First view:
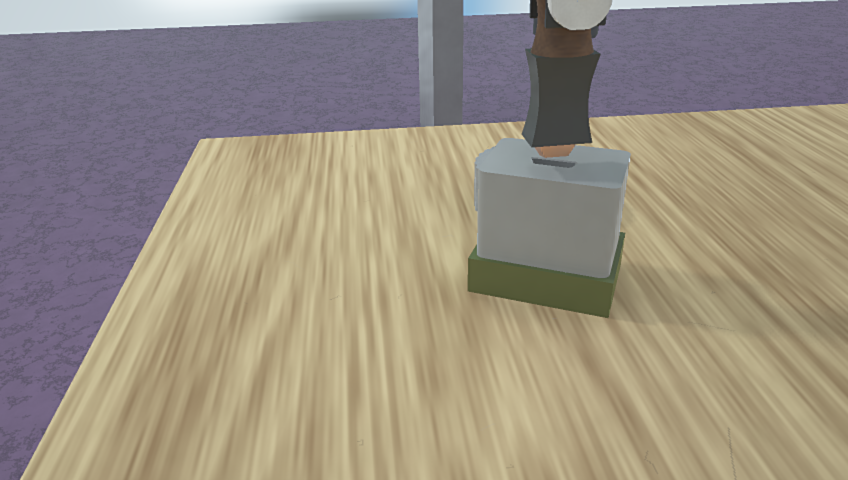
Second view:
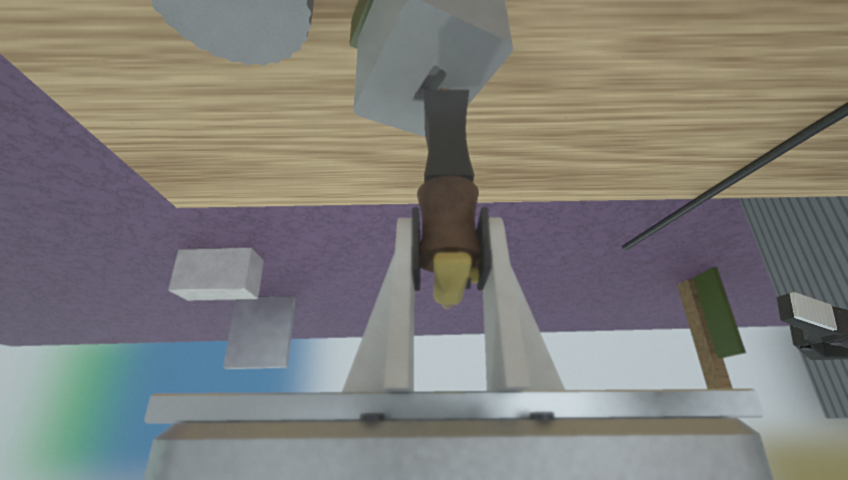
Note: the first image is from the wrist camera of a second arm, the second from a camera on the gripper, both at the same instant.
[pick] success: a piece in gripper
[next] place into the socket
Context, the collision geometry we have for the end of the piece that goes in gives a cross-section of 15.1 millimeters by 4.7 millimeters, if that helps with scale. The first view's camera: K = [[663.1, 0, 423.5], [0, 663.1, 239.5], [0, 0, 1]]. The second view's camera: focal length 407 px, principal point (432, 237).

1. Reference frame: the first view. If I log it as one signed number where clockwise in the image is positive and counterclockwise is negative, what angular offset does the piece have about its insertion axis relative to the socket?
-28°
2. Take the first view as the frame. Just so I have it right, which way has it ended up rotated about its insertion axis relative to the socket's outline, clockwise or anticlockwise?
Anticlockwise
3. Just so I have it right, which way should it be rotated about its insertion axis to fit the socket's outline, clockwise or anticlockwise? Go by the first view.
Clockwise
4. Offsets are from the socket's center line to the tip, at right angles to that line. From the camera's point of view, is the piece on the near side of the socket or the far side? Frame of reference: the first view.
The near side.
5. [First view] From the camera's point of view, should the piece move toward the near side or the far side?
Toward the far side.
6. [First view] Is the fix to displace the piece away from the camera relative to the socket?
Yes
